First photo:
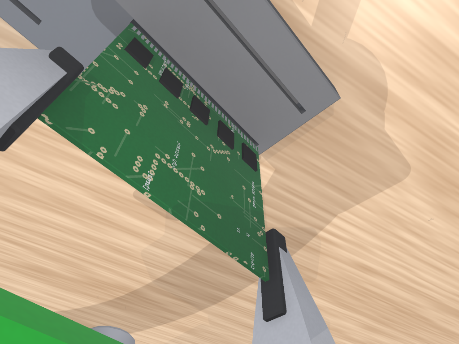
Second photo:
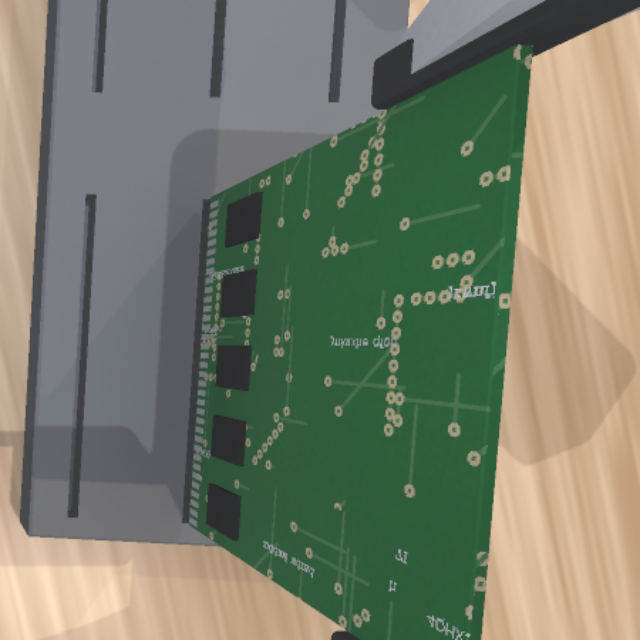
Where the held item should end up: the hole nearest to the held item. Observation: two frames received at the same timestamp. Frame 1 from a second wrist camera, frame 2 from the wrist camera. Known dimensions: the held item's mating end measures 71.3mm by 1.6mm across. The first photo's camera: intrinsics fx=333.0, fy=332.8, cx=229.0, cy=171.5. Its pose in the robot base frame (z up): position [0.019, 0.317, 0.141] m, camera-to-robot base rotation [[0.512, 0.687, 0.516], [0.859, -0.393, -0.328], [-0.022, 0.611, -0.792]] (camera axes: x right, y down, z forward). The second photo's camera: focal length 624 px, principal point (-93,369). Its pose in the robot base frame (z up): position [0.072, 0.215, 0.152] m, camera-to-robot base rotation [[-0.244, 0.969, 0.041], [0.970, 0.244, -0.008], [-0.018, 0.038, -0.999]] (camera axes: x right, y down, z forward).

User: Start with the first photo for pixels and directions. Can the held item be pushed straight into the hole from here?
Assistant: Yes. It's lined up and straight, so push it straight in.

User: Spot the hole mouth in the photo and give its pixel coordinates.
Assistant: (201,90)

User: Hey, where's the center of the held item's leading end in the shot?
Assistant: (200,93)

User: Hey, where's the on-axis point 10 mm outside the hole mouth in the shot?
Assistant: (199,101)

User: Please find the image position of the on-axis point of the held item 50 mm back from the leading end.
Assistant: (185,167)

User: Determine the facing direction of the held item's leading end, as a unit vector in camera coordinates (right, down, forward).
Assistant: [0.02, -0.61, 0.79]

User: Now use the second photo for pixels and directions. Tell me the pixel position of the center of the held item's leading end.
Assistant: (202,363)

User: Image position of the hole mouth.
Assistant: (197,363)

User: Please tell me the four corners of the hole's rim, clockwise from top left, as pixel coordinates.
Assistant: (202,202), (213,202), (192,520), (182,520)

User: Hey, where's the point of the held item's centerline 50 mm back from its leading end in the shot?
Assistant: (369,374)

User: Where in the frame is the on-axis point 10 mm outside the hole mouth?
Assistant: (219,364)

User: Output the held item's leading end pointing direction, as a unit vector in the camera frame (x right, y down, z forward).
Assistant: [0.02, -0.04, 1.00]

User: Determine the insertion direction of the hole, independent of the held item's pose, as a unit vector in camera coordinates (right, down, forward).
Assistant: [0.02, -0.04, 1.00]

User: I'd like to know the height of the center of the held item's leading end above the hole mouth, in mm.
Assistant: 3 mm

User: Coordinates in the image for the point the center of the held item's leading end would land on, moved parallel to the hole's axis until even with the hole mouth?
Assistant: (197,362)

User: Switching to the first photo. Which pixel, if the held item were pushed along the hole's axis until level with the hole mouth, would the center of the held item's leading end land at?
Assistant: (201,90)
